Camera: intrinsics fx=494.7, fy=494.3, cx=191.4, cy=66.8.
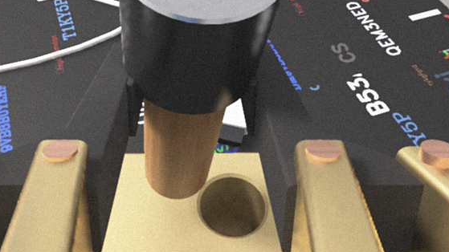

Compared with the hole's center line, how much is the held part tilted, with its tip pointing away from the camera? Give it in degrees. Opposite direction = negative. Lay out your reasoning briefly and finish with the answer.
If it were straight, the held part would be seen about 32° from end-on
It's seen about 22° from end-on
Its top leans 32 - 22 = 10° nearer to the camera, so its tip points further from the camera
Answer: 10

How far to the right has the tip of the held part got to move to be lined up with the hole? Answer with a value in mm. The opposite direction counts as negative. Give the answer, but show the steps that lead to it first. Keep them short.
Tip at x=176, y=167, hole at x=232, y=204
Gap along the axis ≈ 13.6 mm
Pushed straight in, it lands at x=177, y=190
Its miss has a component of 55.3 px to the left
Scale that way ≈ 3.12 px/mm
Offset = 55.3 / 3.12 = 17.7 mm
Answer: 17.7

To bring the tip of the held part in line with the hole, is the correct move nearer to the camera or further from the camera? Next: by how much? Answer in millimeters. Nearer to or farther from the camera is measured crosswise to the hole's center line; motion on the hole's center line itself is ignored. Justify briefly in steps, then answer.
Tip at x=176, y=167, hole at x=232, y=204
Gap along the axis ≈ 13.6 mm
Pushed straight in, it lands at x=177, y=190
Its miss has a component of 10.9 px further from the camera
Scale that way ≈ 2.82 px/mm
Offset = 10.9 / 2.82 = 3.9 mm
Answer: 3.9 mm nearer
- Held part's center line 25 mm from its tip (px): x=181, y=131
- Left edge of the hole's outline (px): x=199, y=202
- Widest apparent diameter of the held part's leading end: 64 px
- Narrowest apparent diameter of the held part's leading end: 60 px
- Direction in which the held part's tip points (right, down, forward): [-0.07, 0.55, 0.83]
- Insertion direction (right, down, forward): [0.00, 0.69, 0.72]
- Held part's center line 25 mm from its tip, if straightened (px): x=174, y=117
